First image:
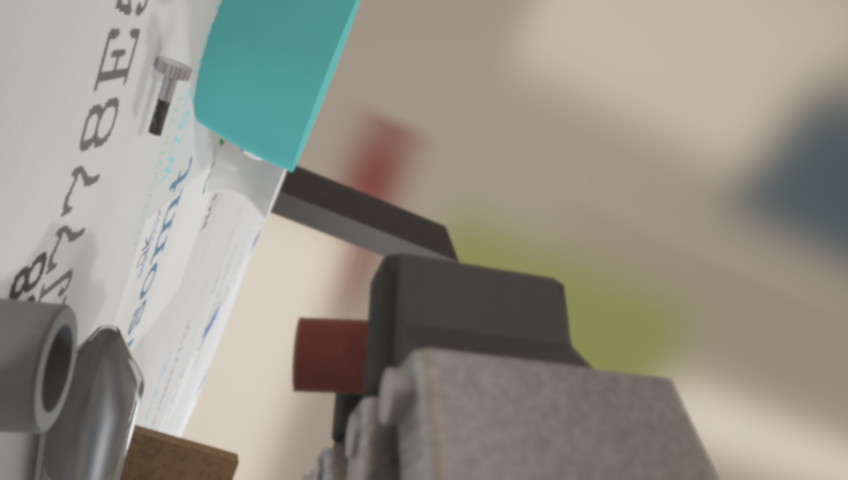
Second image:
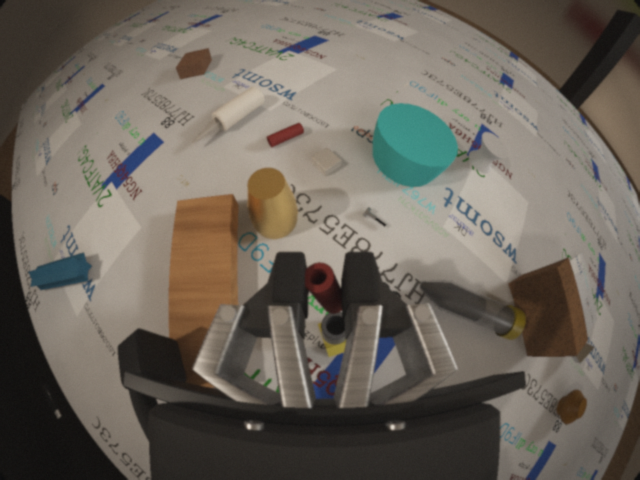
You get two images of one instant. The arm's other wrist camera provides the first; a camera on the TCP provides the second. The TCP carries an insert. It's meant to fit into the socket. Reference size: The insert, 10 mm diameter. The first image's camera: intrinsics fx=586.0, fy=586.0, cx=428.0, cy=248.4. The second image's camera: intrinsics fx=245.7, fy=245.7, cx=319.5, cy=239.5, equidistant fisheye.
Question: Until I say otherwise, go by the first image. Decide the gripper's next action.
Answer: Swing the insert's back end 2 deg down in the image and 12 deg farther from the camera, pivoting on its tip. Shift the insert 3.8 mm down in the image and 0.9 mm farther from the camera. Then slide it straight in.
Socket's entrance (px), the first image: (58, 367)
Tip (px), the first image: (297, 354)
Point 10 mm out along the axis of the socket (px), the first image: (147, 373)
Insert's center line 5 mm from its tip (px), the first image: (334, 355)
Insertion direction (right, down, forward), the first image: [-0.95, -0.13, -0.28]
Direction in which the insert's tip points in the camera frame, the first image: [-0.99, -0.05, -0.09]
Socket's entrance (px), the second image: (336, 325)
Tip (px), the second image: (333, 302)
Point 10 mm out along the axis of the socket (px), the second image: (337, 320)
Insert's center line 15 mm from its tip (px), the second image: (326, 290)
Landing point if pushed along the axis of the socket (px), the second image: (332, 318)
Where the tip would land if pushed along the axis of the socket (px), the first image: (62, 335)
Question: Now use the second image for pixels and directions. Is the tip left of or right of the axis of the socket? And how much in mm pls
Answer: 2.0 mm left
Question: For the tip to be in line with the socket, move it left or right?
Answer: Right
